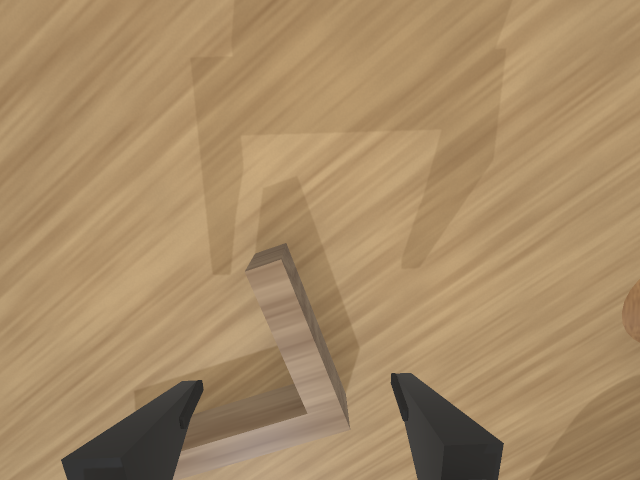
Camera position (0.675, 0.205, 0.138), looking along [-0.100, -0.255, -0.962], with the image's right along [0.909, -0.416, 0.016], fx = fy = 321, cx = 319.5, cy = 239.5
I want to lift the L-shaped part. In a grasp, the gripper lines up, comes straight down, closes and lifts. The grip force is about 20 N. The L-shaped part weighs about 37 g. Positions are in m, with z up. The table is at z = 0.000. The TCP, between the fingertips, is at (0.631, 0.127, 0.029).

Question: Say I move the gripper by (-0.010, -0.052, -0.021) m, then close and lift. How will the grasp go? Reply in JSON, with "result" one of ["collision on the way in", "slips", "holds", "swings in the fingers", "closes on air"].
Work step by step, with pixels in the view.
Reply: Open fingertips: (252, 439) and (399, 434)
Their height above the table: 0.008 m
Way in: a finger hits the L-shaped part at (236, 462).
Answer: {"result": "collision on the way in"}

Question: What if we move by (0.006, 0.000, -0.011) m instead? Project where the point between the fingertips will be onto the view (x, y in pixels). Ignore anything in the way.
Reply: (310, 358)

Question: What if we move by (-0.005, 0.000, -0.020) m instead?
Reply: (289, 355)

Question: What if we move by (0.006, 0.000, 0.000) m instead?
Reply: (310, 375)

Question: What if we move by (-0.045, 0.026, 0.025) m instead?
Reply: (130, 423)

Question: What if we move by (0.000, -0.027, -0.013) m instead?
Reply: (323, 405)
